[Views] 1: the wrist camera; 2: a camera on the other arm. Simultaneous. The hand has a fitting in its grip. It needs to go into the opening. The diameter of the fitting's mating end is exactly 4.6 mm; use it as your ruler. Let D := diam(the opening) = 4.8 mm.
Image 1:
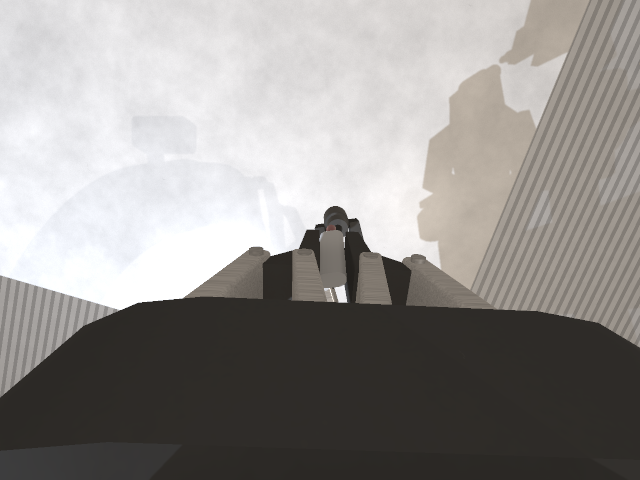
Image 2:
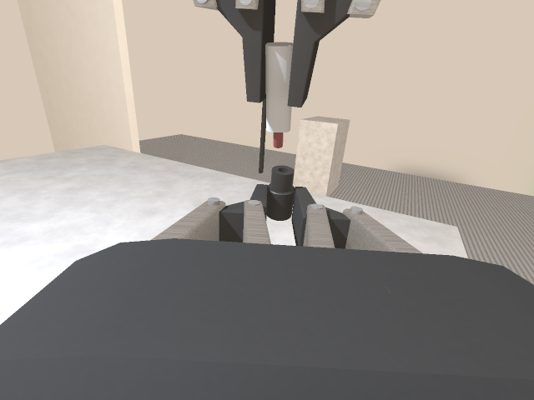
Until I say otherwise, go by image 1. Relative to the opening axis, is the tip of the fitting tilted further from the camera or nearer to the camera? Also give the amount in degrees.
Nearer, 10.2°

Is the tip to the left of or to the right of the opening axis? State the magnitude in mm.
Left, 3.1 mm

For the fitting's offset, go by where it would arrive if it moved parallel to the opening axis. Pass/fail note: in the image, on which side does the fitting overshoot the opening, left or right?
Left

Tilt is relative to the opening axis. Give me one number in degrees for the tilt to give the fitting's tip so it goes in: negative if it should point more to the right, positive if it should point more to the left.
+3.8°

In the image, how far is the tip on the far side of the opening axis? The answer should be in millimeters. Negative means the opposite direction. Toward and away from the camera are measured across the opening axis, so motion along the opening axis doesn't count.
-3.9
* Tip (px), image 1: (331, 228)
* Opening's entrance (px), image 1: (337, 229)
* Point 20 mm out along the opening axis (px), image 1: (340, 241)
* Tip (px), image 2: (278, 145)
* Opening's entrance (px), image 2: (283, 169)
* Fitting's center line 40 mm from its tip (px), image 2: (280, 49)
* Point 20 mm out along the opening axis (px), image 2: (287, 128)
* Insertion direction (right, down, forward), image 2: [-0.06, 0.85, 0.52]
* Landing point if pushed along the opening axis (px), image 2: (276, 166)
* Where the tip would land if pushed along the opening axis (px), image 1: (330, 223)
